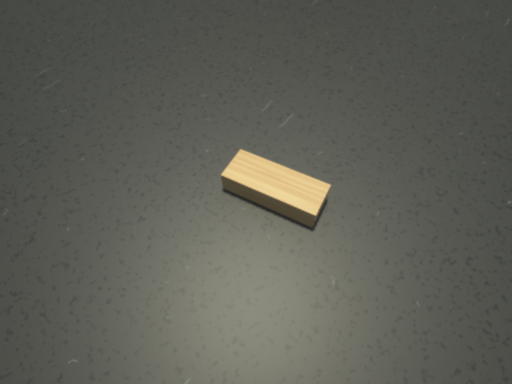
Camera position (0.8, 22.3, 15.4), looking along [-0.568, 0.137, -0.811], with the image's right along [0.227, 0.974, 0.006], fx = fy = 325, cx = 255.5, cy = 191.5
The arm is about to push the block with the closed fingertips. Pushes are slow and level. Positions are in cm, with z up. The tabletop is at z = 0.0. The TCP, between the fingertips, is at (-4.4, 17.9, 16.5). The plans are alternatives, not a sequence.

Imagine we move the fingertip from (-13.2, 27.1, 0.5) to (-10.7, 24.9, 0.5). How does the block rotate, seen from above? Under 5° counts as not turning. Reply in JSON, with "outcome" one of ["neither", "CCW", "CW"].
{"outcome": "CCW"}

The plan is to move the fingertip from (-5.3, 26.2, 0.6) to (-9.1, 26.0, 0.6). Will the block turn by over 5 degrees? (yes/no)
yes

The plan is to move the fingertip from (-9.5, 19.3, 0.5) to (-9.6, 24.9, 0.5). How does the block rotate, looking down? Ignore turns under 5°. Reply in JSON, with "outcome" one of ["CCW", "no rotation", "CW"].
{"outcome": "CW"}

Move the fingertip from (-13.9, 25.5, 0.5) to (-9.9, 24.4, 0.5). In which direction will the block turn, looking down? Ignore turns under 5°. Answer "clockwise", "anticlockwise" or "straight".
anticlockwise

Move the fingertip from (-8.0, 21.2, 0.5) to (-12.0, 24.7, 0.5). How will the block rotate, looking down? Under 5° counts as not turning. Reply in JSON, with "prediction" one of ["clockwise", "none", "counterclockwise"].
{"prediction": "clockwise"}

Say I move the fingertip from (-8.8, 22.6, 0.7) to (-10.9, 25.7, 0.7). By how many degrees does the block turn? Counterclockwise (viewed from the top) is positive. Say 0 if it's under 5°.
-48

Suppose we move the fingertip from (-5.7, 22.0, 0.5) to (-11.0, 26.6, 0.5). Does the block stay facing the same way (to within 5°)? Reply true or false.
false

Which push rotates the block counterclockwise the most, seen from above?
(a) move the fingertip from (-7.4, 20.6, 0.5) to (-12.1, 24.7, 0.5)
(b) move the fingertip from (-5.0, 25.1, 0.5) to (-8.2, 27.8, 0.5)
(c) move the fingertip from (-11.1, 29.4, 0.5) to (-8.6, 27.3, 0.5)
(b)
